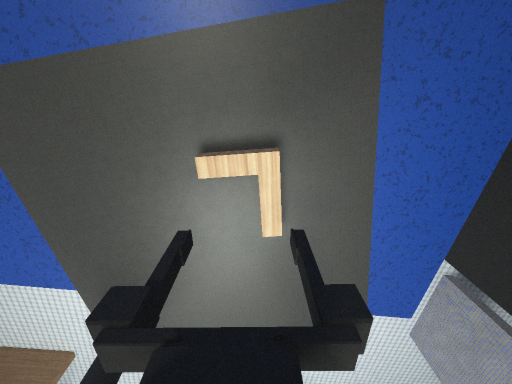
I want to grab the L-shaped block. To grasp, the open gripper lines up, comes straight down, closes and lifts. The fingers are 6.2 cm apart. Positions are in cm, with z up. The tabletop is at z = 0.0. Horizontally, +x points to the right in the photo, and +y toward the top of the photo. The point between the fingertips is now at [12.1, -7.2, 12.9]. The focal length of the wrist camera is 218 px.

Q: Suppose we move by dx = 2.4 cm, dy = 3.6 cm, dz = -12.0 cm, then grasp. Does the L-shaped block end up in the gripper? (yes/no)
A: no

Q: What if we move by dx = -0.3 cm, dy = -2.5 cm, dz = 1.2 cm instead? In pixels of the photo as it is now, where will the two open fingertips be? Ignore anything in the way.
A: [186, 282] and [285, 281]

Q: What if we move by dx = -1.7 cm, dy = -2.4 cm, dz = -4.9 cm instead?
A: [191, 227] and [261, 227]

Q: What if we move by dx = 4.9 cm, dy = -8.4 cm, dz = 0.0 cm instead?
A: [267, 327] and [346, 326]

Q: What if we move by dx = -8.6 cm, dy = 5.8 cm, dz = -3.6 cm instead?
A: [71, 135] and [161, 134]
